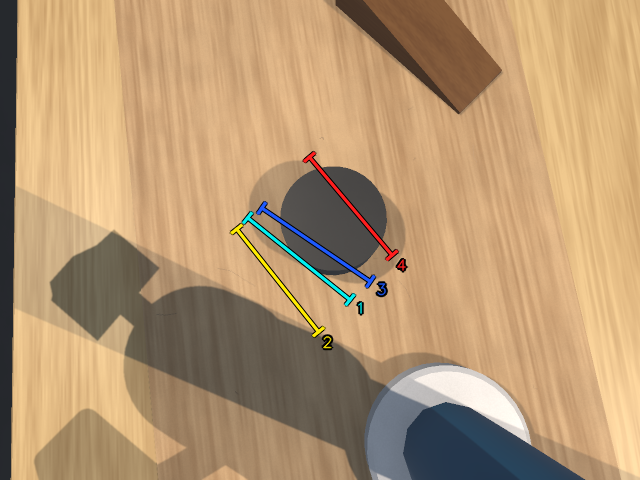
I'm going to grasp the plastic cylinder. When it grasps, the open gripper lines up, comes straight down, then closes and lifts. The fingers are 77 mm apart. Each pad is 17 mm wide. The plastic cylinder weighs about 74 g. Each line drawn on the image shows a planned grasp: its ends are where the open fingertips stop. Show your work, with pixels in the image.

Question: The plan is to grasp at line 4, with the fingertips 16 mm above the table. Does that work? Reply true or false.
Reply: Open fingertips: (309, 157) and (392, 255)
Way in: clear.
The fingers overlap it by 13 mm from their tips.
Width at the pads: 58 mm
Once gripped, the pads press on it about 10° from head-on.
Weight: about 74 g
Center of mass: (332, 222), 14 mm horizontally from the middle of where it's gripped
The pads can hold that.
Answer: true
